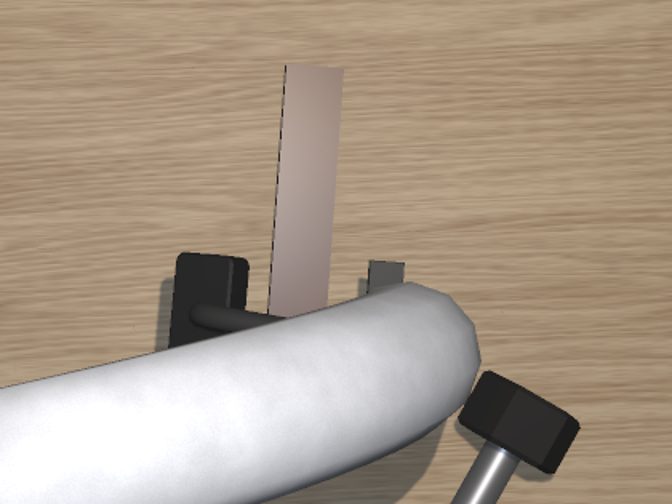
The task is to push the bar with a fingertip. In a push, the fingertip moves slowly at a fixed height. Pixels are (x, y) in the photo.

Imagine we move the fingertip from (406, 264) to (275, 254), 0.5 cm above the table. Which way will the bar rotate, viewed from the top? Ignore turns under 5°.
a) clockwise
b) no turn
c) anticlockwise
a
